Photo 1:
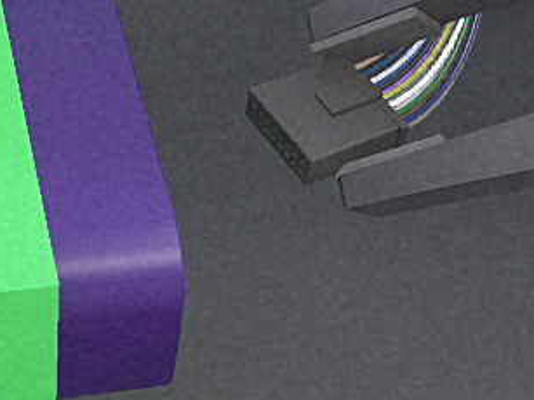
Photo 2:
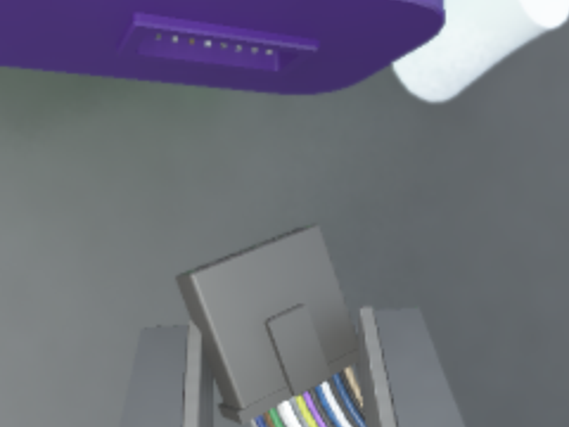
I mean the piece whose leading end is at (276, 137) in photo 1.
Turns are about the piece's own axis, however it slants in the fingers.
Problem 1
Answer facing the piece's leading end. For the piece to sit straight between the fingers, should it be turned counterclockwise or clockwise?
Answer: Clockwise
